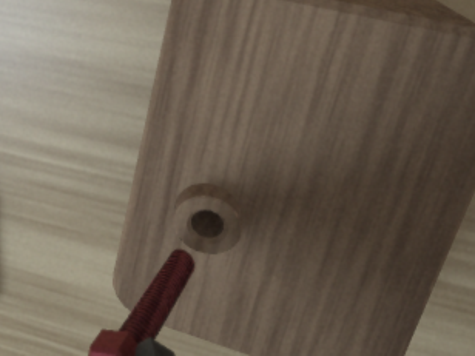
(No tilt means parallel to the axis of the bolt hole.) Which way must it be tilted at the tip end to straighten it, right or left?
left
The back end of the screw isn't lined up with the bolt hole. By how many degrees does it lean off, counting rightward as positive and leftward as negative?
-17.3°
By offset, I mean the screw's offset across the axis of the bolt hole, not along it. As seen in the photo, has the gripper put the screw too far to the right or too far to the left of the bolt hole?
It has put it too far to the left.
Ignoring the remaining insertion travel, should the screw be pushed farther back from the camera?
No.
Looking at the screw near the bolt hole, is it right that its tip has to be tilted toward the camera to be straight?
Yes
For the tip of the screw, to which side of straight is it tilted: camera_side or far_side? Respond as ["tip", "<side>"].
["tip", "far_side"]
